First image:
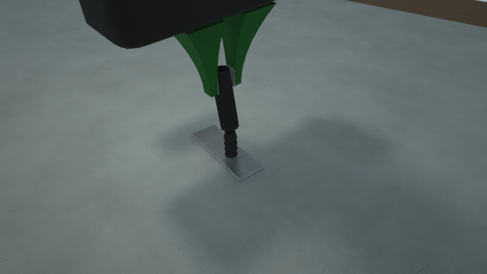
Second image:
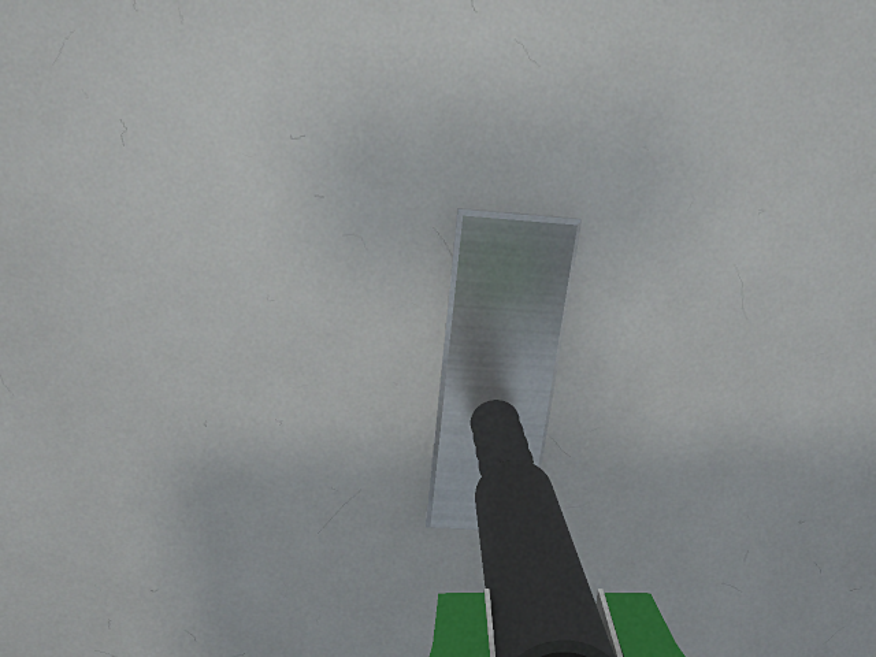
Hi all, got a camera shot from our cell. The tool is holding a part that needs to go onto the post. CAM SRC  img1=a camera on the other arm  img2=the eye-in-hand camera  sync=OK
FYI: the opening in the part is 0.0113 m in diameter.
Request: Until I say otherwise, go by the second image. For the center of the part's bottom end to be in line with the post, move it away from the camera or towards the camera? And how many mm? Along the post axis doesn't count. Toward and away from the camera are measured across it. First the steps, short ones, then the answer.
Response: The second image: leading end at (514, 495), post at (509, 479)
The first image: leading end at (229, 126), post at (230, 132)
Let g be the gap along the axis, d the offset away from the second image's camera, and s the offset to the right in the second image
s ≈ 0.0 mm
In the second image it looks 3.0 mm out along the axis: 0.56 g + 0.83 d = 3.0
In the first image it looks 4.2 mm out along the axis: 0.81 g - 0.36 d + 0.47 s = 4.2
Solving: g = 5.2 mm, d = 0.1 mm
=> 0.1 mm towards

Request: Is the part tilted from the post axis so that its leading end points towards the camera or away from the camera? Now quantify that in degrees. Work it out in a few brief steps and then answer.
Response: If it were straight, the part would be seen about 35° from end-on
It's seen about 28° from end-on
Its rear end leans 35 - 28 = 7° towards the camera, so its leading end points away from the camera
=> 7 degrees away

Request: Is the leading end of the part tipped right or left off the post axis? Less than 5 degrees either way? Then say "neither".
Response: neither
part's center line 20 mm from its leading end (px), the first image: (225, 104)
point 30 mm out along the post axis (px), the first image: (228, 99)
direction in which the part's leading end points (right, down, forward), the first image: [0.14, 0.83, 0.55]
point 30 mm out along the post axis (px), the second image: (539, 591)
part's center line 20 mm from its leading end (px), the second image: (528, 556)
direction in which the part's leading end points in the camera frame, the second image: [0.00, -0.23, 0.97]
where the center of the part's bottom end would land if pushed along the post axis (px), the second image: (509, 479)
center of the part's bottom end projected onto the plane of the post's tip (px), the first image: (230, 132)

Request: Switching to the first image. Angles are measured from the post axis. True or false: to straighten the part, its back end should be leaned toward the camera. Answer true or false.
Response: true
